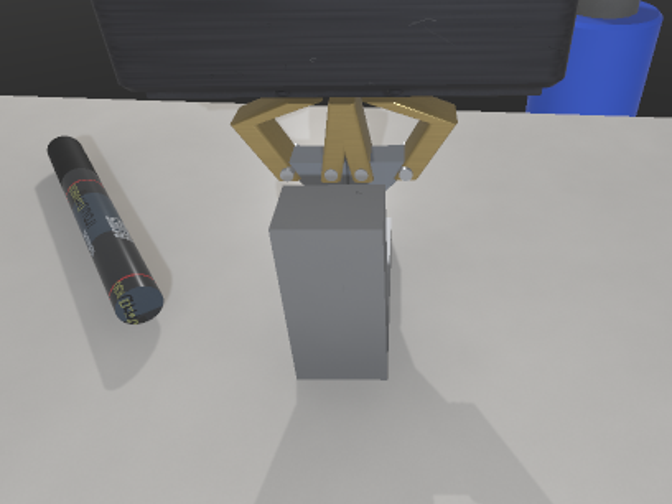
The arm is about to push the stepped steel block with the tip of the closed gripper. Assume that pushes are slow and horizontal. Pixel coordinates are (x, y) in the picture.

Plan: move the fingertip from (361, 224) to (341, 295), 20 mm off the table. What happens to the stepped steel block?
It slides along with almost no turn.
